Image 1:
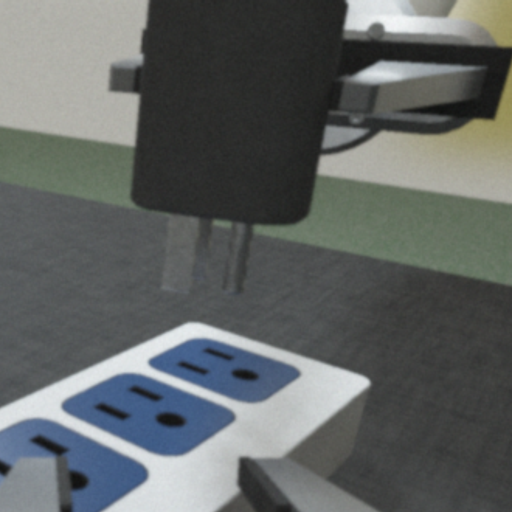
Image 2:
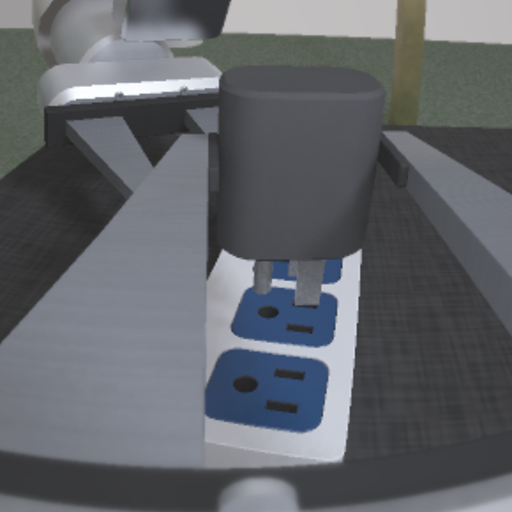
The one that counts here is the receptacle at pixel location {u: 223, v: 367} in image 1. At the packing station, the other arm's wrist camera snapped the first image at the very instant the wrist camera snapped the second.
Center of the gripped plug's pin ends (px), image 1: (206, 287)
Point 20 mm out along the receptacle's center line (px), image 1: (237, 291)
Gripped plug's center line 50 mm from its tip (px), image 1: (240, 43)
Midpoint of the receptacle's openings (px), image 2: (266, 387)
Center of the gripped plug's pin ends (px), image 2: (283, 289)
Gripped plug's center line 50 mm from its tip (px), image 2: (300, 114)
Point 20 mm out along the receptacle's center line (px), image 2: (271, 334)
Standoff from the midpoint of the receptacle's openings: 23.9 mm
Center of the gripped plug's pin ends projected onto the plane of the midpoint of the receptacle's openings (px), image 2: (278, 353)
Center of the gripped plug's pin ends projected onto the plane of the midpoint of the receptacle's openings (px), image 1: (191, 383)

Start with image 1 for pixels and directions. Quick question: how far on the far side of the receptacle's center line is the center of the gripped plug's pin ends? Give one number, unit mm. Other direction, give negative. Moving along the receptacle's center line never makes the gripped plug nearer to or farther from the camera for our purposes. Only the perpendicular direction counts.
-12.5

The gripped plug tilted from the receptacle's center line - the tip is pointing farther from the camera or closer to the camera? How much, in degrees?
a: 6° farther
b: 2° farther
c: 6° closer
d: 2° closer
d

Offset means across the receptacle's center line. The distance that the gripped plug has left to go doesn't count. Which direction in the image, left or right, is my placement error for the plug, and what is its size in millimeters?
Left, 7.0 mm

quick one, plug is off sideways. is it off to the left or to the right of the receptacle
to the left

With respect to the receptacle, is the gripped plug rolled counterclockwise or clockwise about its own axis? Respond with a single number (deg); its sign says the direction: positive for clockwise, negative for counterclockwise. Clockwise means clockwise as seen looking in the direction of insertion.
-15

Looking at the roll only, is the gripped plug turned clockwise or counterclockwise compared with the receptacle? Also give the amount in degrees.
Counterclockwise, 15°
